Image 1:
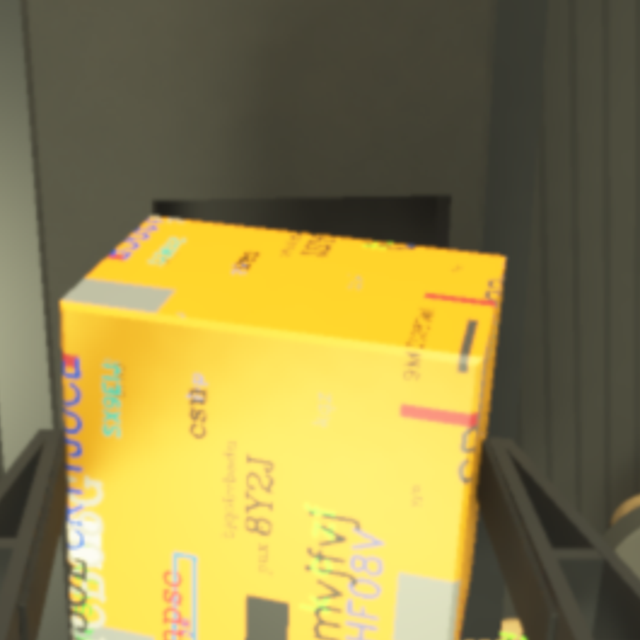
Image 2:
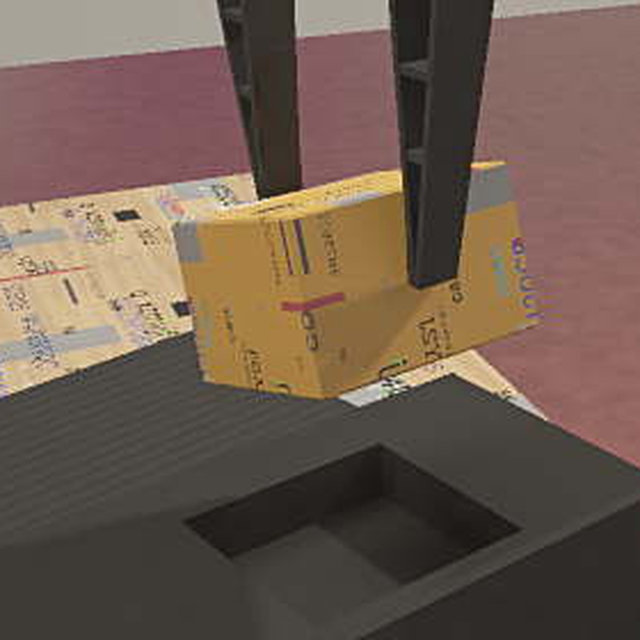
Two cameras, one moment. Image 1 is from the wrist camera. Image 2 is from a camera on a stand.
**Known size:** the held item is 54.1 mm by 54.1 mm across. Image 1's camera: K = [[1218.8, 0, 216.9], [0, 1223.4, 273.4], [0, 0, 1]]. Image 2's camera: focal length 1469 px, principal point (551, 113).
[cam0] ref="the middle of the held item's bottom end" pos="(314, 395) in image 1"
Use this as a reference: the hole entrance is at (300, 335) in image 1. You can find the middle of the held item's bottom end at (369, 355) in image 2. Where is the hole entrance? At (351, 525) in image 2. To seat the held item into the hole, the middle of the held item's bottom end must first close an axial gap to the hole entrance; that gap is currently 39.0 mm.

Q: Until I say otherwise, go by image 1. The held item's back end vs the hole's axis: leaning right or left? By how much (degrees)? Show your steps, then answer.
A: Leading end at (314, 395)
30 mm back along its center line: (267, 491)
If it were straight, that would be at (329, 494)
The difference has a component of 60.8 px left
At about 7.35 px/mm, that's 60.8 / 7.35 = 8.3 mm
Its back end leans asin(8.3 / 30) = 16° that way, so its leading end points right
=> Left, 16°

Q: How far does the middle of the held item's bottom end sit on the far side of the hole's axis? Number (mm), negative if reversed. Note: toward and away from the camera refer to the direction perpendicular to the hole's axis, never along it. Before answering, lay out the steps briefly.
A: Image 1: leading end at (314, 395), hole at (300, 335)
Image 2: leading end at (369, 355), hole at (351, 525)
Let g be the gap along the axis, d the offset away from image 1's camera, and s the offset to the right in image 1
s ≈ 0.8 mm
In image 1 it looks 9.7 mm out along the axis: 0.4 g + 0.91 d = 9.7
In image 2 it looks 35.6 mm out along the axis: 0.86 g - 0.33 d - 0.38 s = 35.6
Solving: g = 39.2 mm, d = -6.6 mm
=> -6.6

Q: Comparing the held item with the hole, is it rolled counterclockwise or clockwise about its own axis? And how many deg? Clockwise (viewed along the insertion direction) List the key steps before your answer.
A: Across its leading end, its midline runs from (157, 372) to (482, 420)
Matched to the hole, that would run from (157, 377) to (483, 414)
So it's rolled about 2° clockwise
=> Clockwise, 2°

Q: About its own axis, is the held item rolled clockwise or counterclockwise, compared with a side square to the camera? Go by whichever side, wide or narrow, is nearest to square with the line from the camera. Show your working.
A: Across its leading end, its midline runs from (157, 372) to (482, 420)
Square to the camera, that would run from (167, 322) to (466, 470)
So it's rolled about 20° counterclockwise
=> Counterclockwise

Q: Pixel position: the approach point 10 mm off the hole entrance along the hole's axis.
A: (303, 357)

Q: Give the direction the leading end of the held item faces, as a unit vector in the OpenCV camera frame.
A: [0.28, -0.35, 0.89]

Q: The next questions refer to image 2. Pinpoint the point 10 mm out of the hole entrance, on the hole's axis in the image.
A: (349, 485)

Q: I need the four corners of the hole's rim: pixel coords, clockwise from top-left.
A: (180, 521), (379, 443), (523, 529), (315, 628)

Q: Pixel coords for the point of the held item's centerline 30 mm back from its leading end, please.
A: (342, 222)

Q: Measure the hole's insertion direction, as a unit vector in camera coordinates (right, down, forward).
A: [0.00, 0.97, 0.26]

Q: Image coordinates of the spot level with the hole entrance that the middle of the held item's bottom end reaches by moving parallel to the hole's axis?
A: (375, 514)

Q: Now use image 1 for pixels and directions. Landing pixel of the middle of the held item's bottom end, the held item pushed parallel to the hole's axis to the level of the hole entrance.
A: (300, 302)

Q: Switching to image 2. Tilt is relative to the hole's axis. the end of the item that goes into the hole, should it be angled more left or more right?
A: left

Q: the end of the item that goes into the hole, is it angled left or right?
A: right

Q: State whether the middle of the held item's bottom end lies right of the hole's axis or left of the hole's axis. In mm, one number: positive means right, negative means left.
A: 5.5

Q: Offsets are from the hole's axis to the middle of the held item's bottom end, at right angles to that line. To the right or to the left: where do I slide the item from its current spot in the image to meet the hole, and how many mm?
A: To the left, 5.5 mm
